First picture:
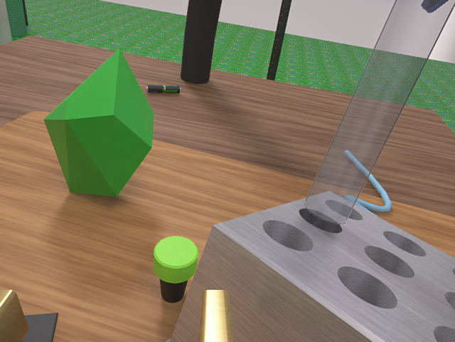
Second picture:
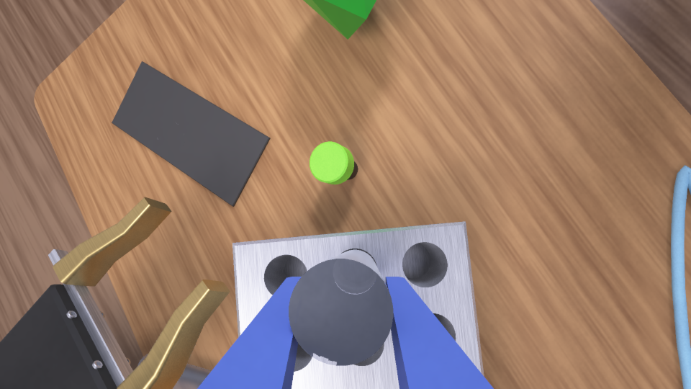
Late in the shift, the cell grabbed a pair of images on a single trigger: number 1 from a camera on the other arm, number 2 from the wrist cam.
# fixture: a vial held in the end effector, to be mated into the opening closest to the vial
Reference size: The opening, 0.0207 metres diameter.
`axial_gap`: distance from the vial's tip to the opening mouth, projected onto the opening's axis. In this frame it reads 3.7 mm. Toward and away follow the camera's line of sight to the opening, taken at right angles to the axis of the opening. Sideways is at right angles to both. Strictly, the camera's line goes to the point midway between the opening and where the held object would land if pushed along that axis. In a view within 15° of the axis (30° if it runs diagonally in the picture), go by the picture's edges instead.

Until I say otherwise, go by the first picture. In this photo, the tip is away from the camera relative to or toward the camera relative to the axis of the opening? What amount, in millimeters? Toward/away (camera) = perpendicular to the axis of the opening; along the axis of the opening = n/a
0 mm
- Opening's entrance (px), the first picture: (320, 220)
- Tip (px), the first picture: (324, 213)
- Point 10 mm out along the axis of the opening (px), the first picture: (329, 201)
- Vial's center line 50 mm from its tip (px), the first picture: (374, 108)
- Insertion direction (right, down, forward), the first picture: [-0.33, 0.89, 0.31]
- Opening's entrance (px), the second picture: (355, 270)
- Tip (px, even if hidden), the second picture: (355, 271)
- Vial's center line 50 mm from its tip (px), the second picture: (351, 280)
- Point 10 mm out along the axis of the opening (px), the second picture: (354, 272)
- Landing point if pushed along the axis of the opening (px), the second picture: (355, 271)
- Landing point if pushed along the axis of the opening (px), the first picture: (320, 220)
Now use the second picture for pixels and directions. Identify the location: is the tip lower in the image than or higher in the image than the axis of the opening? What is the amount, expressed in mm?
0 mm
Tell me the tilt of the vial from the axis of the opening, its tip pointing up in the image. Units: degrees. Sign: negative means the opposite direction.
0
